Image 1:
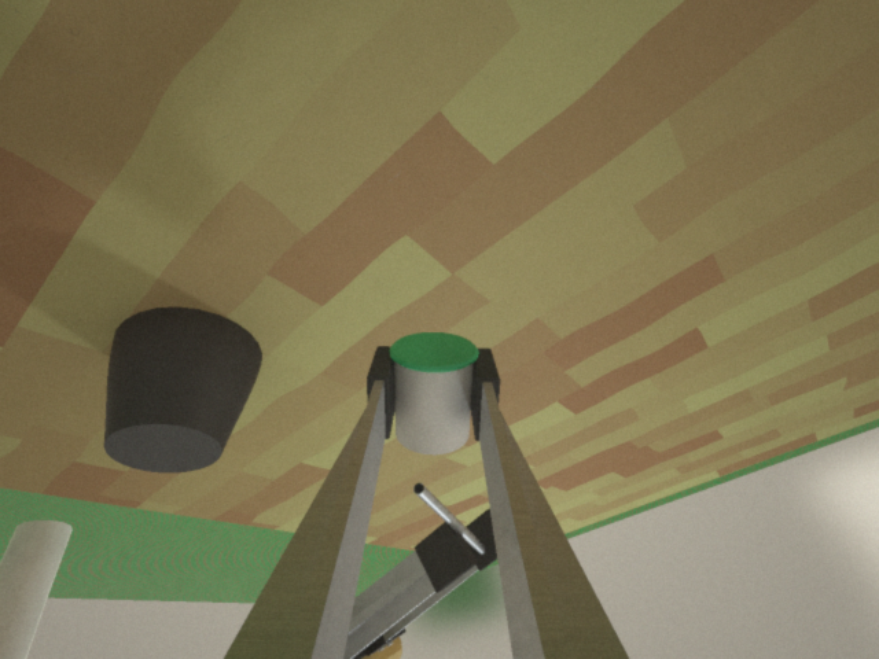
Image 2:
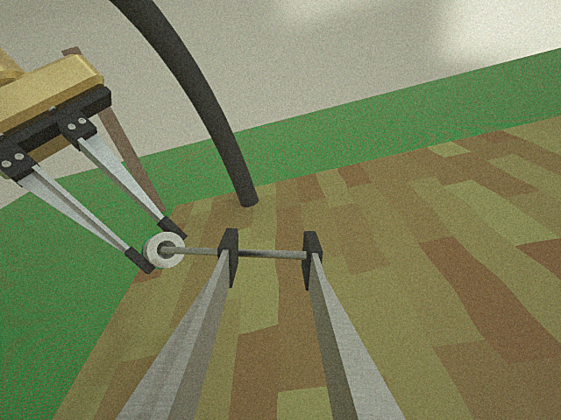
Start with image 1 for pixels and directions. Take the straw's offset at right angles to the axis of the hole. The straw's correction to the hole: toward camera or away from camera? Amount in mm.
Away from camera, 3 mm.
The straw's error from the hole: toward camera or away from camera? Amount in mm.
Toward camera, 3 mm.
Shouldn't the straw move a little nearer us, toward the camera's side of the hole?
No
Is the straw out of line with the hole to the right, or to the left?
left
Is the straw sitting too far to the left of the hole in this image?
Yes
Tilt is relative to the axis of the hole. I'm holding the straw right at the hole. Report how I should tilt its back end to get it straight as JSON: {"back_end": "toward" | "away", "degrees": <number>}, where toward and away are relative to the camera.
{"back_end": "toward", "degrees": 28}
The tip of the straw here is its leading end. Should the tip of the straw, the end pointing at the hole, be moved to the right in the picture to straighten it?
Yes
